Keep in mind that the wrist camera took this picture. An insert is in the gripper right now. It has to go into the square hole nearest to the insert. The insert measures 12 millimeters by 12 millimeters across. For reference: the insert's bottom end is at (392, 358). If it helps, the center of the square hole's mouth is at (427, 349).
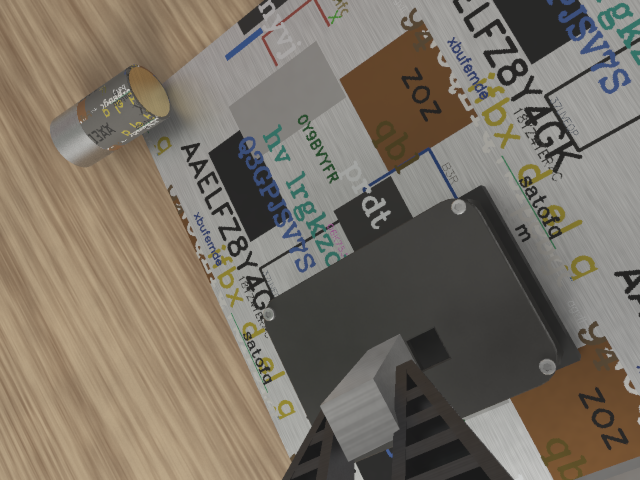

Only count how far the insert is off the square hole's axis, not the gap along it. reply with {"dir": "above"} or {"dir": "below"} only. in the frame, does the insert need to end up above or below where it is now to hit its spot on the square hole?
{"dir": "below"}
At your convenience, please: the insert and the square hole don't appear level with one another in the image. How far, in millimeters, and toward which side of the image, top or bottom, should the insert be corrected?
Toward the bottom, 5.8 mm
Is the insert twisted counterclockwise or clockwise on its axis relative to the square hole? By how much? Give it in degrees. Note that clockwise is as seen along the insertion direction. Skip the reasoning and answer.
0.4 degrees counterclockwise
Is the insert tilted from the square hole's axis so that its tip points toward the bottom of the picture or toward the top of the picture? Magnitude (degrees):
4.1 degrees down
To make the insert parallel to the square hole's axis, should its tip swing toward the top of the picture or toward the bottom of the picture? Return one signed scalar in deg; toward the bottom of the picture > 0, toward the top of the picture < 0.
-4.1
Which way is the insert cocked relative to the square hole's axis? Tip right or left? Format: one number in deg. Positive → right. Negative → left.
-13.8
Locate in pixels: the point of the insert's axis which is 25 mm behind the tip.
(386, 370)
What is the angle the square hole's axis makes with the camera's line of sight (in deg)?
18.6
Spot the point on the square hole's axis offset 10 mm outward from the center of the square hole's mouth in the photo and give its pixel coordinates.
(420, 354)
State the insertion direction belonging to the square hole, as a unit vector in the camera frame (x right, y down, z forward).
[0.42, -0.02, 0.91]
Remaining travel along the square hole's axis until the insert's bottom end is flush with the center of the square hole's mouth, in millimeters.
46.2 mm
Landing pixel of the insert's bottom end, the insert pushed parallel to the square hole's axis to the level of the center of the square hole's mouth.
(428, 335)
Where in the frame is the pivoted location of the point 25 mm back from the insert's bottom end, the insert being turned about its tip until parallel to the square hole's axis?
(366, 374)
